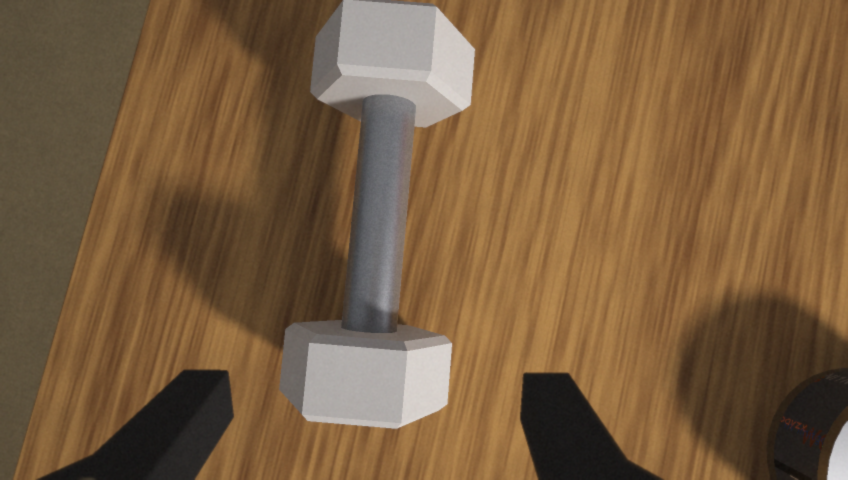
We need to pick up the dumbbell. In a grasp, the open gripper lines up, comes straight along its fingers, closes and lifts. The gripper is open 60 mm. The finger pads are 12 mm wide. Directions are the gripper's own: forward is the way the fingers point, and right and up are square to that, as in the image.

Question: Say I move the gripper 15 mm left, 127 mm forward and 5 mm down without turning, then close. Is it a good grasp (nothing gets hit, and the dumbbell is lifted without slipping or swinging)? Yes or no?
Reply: No

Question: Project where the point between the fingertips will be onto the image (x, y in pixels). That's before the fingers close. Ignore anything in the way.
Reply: [371, 246]

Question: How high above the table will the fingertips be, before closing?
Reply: 17 mm

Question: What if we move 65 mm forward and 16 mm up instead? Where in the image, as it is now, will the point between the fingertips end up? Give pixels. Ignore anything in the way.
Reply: [395, 236]

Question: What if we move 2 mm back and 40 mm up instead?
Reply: [370, 207]

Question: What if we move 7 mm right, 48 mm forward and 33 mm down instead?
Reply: [414, 396]

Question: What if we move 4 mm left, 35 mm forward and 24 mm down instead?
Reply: [376, 397]

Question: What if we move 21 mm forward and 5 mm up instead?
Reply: [384, 330]

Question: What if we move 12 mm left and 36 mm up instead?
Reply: [308, 224]

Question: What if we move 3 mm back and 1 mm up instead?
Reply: [374, 403]

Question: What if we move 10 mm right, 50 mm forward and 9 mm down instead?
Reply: [425, 328]
